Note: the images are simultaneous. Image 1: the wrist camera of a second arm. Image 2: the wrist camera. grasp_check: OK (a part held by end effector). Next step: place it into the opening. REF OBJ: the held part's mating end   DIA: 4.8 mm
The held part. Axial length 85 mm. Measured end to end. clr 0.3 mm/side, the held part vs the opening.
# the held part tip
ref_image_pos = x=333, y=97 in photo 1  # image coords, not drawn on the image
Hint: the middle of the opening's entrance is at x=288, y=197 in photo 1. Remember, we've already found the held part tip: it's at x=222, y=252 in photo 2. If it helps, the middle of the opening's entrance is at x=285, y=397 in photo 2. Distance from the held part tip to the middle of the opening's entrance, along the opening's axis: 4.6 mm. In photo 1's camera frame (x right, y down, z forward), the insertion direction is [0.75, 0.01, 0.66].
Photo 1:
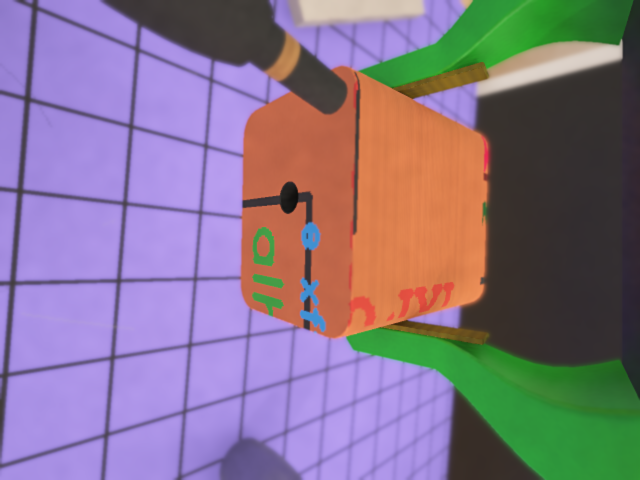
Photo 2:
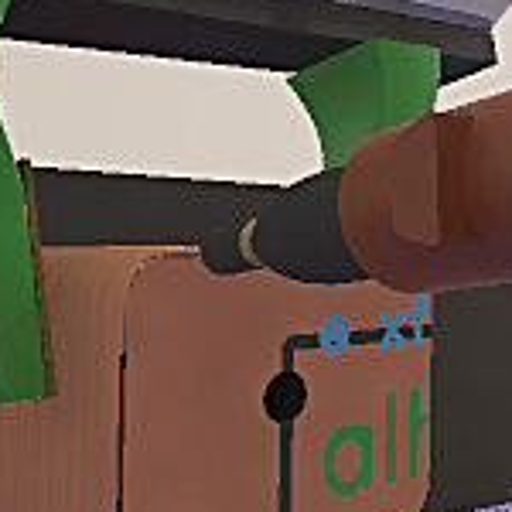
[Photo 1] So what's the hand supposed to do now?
Tilt the part's rear end 11° down in the image and 4° away from the camera, pivoting on its tip. Shift the part 15.8 mm down in the image and 12.1 mm away from the camera. Then slide it straight in.
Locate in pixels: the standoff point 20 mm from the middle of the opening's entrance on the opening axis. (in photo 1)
x=171, y=184
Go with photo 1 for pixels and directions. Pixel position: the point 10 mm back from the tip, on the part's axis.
x=276, y=53
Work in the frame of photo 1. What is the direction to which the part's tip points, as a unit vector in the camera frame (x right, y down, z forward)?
[0.66, 0.17, 0.73]
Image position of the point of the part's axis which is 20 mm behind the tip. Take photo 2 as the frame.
x=324, y=229
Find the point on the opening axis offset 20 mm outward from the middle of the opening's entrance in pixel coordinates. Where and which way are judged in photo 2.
x=411, y=415
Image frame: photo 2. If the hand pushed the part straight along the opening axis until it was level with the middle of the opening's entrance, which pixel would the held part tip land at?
x=195, y=251
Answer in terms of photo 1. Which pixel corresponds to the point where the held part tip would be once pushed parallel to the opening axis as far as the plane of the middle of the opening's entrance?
x=357, y=107
